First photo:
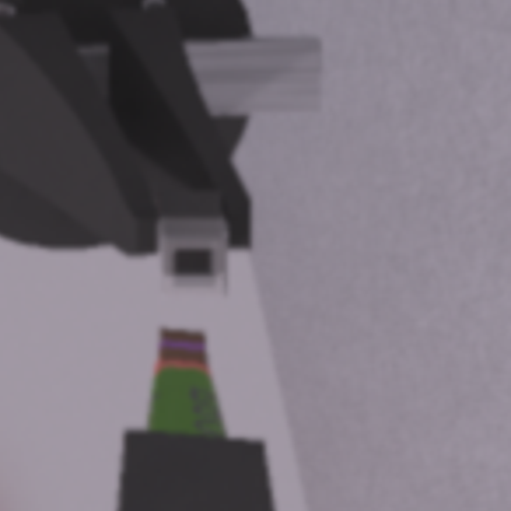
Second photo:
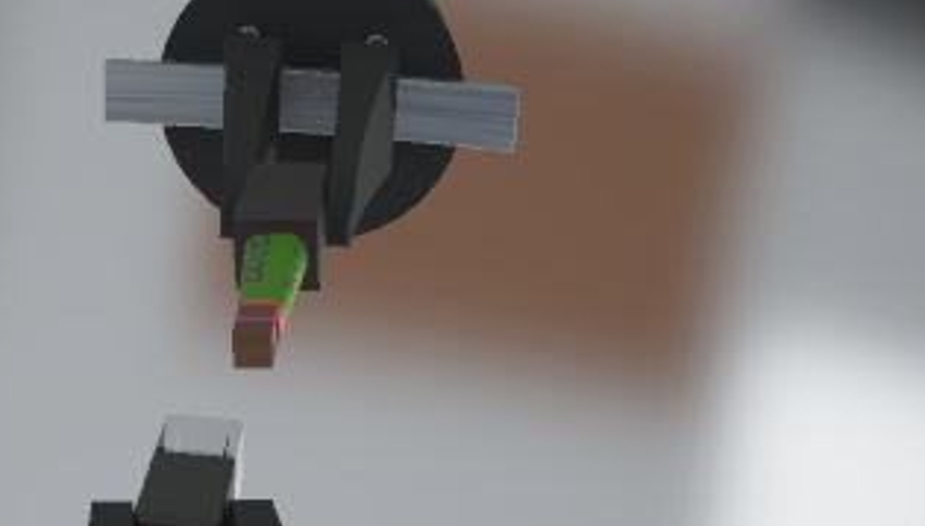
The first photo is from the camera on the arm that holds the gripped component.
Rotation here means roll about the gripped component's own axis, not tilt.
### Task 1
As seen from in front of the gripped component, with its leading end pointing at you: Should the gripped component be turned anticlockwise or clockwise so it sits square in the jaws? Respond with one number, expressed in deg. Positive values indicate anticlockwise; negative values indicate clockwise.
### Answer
-5

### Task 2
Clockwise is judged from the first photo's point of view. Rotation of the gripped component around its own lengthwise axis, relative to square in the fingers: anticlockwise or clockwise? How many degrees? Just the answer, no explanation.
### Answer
Clockwise, 5°
